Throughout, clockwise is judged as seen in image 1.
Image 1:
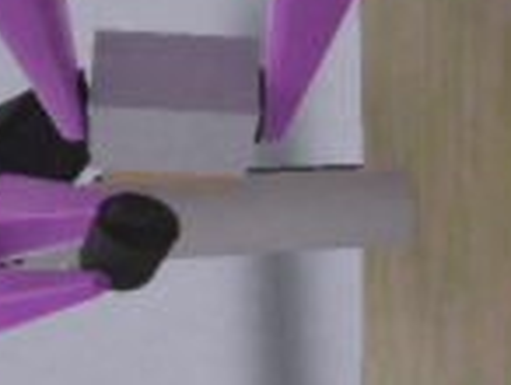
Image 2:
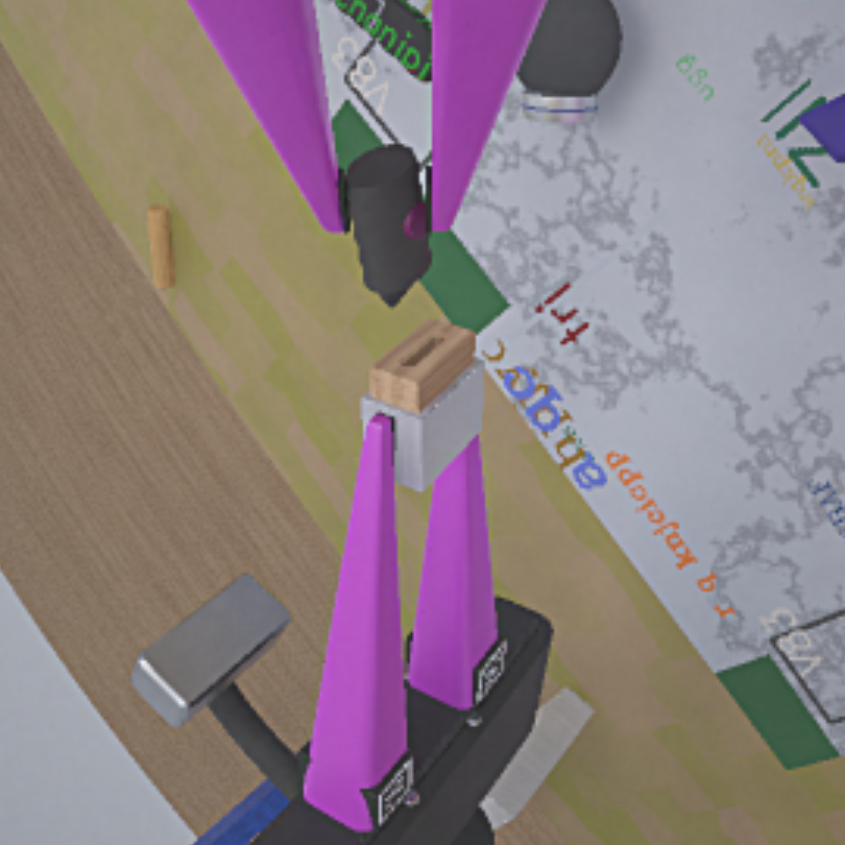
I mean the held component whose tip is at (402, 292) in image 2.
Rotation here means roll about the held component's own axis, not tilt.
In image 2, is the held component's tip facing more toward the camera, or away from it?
Away

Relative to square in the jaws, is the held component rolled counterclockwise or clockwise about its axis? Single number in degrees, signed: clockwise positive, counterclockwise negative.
-28.3
